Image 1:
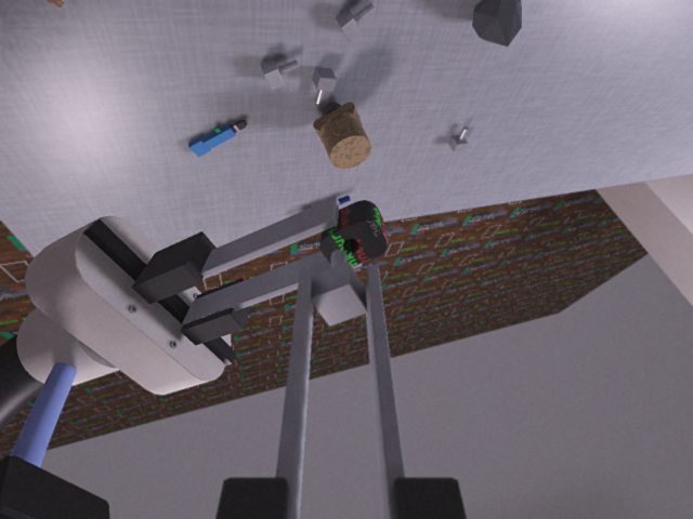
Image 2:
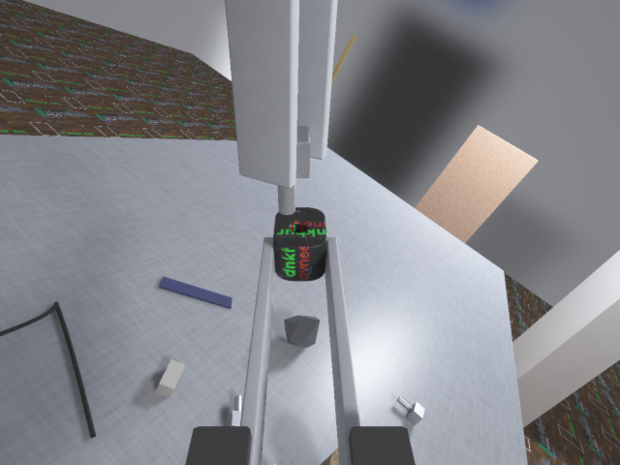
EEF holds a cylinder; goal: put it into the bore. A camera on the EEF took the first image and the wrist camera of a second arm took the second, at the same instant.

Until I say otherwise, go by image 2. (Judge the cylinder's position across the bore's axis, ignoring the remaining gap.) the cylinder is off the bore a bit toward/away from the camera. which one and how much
toward, 4 mm
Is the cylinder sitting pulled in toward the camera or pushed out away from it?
Pulled in toward the camera, 4 mm.
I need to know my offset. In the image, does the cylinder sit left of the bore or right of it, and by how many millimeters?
Left of it, 5 mm
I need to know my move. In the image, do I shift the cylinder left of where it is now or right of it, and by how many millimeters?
Right of it, 5 mm
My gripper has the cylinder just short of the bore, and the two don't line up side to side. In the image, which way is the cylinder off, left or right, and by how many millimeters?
Left, 5 mm
